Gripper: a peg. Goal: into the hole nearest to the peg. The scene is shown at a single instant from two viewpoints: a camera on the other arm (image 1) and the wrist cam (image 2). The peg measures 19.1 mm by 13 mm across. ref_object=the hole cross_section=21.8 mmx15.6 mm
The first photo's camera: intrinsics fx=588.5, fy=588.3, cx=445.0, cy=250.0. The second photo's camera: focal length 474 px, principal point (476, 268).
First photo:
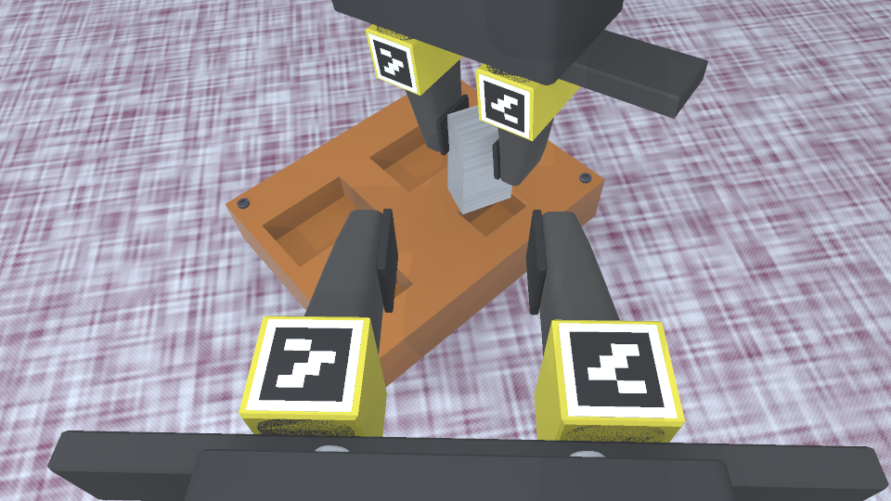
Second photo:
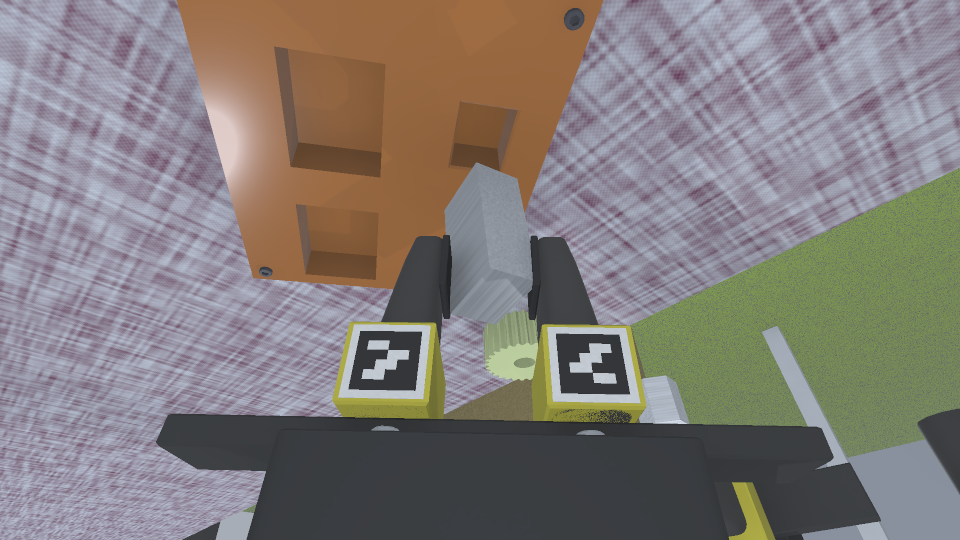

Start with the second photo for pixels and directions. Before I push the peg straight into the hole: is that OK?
No. Swing the peg's rear end 2° to the left, pivoting on its tip. Turn it 18° anticlockwise, as seen from its rear end. Shift the peg 2 mm to the right and 7 mm nearer to the camera. Then guide it straight in.
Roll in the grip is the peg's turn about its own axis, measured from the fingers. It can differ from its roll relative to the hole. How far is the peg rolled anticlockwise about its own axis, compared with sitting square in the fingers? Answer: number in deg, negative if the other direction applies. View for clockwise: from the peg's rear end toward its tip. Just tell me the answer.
-30
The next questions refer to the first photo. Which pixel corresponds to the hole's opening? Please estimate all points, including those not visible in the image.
(492, 208)
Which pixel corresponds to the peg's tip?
(479, 193)
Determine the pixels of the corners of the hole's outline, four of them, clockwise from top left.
(458, 211), (498, 182), (527, 204), (486, 235)
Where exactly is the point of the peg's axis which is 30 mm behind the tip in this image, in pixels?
(482, 133)
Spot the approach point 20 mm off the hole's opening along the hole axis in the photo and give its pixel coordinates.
(494, 173)
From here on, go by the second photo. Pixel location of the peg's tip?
(479, 194)
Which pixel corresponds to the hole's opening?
(482, 140)
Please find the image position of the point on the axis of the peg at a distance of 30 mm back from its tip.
(490, 277)
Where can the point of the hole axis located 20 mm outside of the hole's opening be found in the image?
(486, 186)
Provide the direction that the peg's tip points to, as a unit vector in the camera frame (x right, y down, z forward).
[-0.08, -0.77, 0.63]
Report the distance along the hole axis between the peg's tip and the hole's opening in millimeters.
15 mm
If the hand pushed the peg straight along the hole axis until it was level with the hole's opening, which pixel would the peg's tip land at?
(477, 161)
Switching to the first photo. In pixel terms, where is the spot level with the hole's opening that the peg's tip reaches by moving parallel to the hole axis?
(478, 218)
